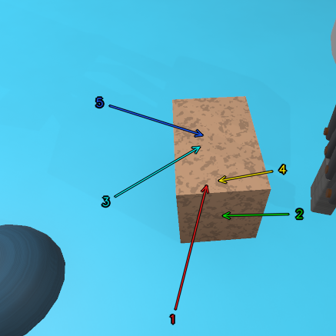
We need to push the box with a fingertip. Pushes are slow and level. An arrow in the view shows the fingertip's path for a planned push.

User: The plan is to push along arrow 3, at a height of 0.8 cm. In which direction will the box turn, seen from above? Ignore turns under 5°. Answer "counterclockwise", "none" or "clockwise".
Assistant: clockwise

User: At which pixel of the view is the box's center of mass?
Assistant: (213, 168)

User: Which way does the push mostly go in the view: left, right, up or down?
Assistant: right

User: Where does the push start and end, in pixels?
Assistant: From (115, 196) to (199, 147)
